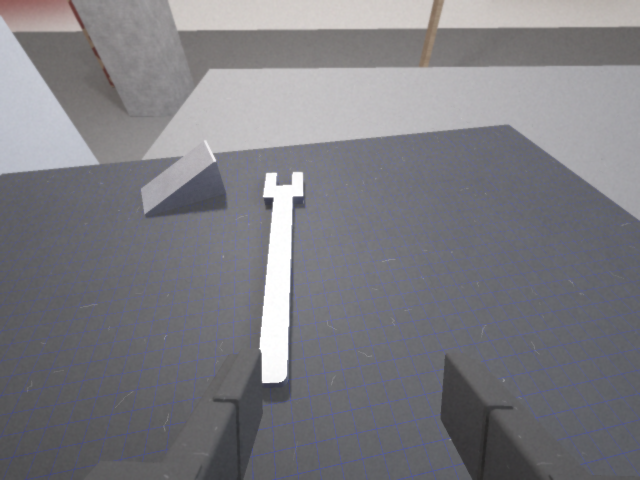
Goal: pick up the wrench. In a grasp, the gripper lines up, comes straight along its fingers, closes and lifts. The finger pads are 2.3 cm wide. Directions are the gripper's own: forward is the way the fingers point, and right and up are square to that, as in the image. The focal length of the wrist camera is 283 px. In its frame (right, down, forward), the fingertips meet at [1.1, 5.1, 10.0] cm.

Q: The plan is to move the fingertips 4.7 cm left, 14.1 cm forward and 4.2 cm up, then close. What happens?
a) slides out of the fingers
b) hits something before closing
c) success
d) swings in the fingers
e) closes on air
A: c

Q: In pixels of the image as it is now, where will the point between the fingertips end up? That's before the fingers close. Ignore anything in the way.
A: [280, 227]

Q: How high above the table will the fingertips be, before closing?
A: 1.1 cm

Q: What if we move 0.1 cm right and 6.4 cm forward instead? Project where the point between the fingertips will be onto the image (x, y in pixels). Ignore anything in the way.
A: [344, 313]

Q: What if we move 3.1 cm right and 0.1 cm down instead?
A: [441, 389]
